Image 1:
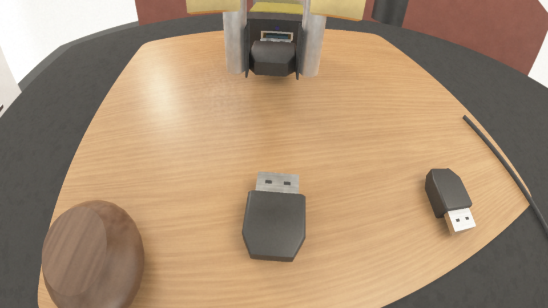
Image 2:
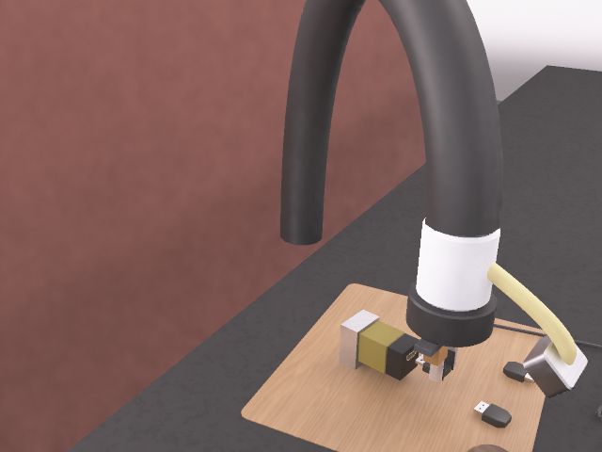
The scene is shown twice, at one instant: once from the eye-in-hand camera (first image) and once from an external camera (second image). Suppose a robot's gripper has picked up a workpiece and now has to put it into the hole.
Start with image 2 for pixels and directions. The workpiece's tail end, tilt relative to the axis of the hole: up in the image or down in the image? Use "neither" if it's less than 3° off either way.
neither
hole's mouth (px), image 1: (276, 37)
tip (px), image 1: (275, 42)
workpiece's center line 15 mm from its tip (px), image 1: (273, 54)
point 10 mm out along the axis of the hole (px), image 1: (275, 44)
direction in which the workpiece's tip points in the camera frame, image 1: [0.06, -0.74, 0.67]
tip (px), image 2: (419, 358)
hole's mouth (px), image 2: (411, 355)
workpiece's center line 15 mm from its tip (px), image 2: (433, 365)
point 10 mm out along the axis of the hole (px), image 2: (420, 359)
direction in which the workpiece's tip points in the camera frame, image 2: [-0.76, -0.29, 0.58]
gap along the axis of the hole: 7.9 mm
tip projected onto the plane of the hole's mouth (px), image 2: (411, 355)
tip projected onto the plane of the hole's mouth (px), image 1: (276, 37)
